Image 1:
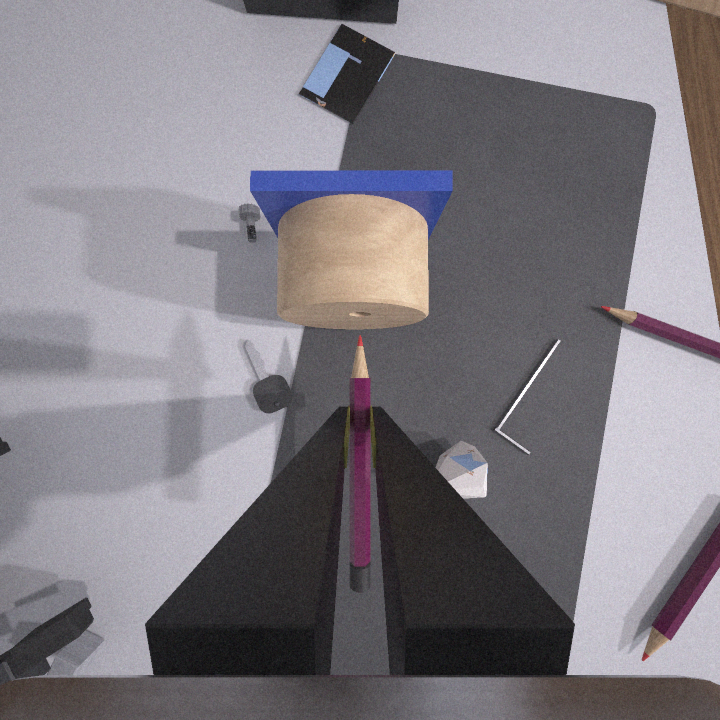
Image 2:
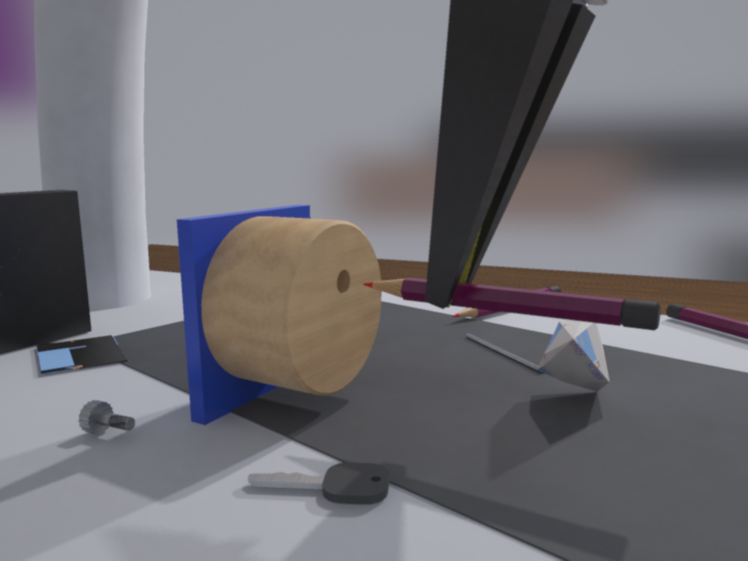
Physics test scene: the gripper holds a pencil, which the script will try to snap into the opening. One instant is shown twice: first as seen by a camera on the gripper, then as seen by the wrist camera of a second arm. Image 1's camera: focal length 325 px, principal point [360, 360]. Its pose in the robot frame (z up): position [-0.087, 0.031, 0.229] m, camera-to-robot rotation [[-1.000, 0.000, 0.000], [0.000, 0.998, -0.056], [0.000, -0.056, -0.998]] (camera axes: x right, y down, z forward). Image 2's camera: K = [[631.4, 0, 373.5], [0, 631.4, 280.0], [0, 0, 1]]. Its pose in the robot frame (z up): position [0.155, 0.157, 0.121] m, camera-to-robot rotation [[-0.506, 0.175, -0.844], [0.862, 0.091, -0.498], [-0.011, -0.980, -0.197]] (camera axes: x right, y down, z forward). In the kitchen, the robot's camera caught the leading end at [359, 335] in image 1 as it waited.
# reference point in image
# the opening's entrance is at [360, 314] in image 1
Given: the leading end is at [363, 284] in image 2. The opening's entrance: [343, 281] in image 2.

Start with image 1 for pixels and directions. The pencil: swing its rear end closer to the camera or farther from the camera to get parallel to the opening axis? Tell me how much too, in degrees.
0°

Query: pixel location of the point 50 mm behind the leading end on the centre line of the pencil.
[359, 433]

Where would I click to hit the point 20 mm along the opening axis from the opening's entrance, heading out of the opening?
[360, 352]

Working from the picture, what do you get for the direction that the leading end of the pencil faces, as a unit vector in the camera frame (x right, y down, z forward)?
[0.00, -1.00, 0.06]

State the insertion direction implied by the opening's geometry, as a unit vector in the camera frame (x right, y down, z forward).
[0.00, -1.00, 0.06]

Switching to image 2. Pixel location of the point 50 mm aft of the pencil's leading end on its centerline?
[465, 295]

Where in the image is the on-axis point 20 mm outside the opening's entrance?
[380, 285]

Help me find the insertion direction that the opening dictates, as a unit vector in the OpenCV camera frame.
[-0.86, -0.09, 0.50]

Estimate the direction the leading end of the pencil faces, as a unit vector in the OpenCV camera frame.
[-0.86, -0.09, 0.50]

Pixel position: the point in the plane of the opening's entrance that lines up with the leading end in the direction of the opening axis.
[343, 281]

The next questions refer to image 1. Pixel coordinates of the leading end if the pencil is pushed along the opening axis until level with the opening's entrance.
[359, 314]
